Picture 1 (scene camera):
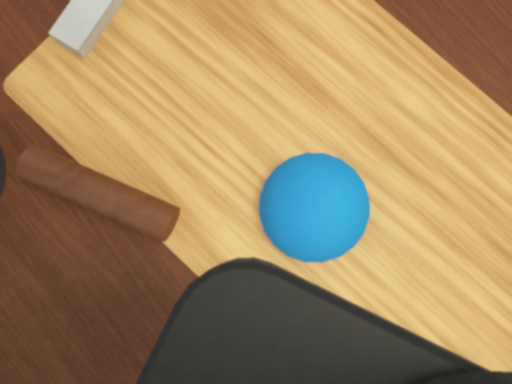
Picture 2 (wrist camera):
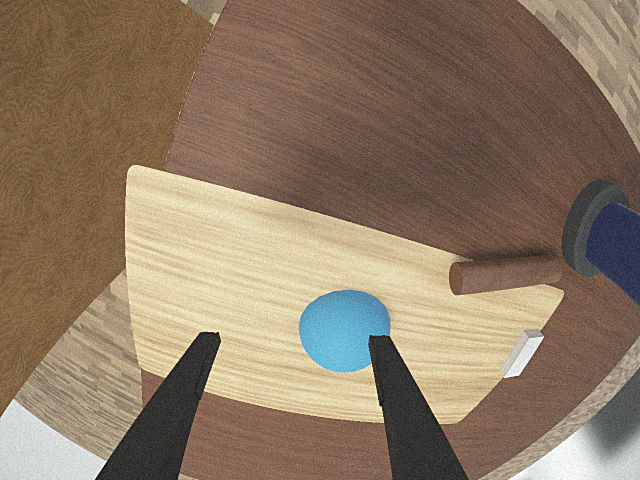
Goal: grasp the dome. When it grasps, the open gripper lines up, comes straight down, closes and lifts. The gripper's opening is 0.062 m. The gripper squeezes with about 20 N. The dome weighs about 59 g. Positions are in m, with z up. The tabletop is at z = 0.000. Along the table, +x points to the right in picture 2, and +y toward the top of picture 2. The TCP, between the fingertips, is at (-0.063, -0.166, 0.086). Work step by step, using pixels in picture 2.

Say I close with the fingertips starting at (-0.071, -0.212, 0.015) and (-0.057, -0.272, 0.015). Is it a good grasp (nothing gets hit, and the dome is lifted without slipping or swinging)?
Open fingertips: (292, 316) and (313, 371)
Their height above the table: 0.015 m
Way in: clear.
The fingers overlap it by 0.006 m from their tips.
They meet a corner or a slope.
That's too steep for friction to hold.
Answer: No.
